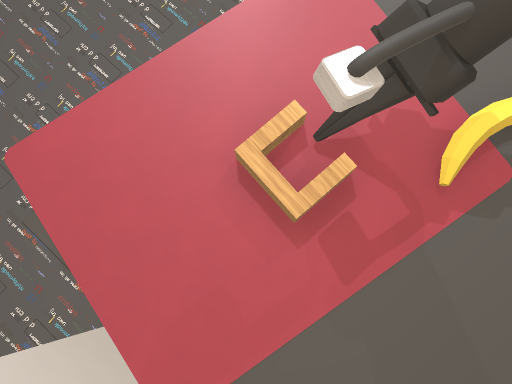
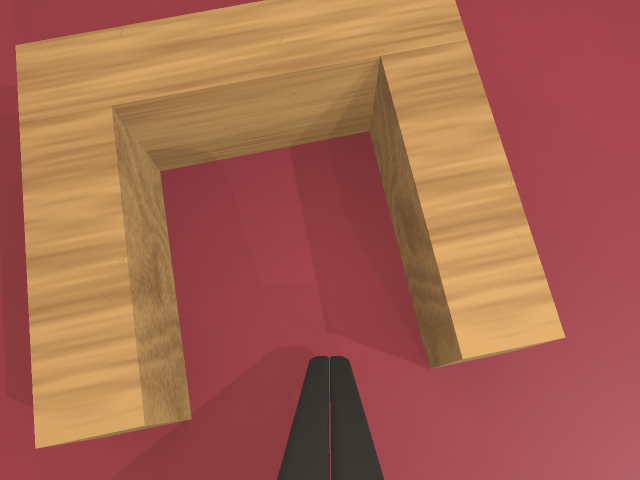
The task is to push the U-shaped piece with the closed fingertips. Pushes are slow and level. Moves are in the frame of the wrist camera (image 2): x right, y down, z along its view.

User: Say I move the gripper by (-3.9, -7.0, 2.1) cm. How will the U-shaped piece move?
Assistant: It slides, and turns clockwise by about 10° (seen from above).

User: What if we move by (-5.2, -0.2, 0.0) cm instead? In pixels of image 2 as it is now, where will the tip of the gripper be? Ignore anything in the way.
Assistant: (95, 357)
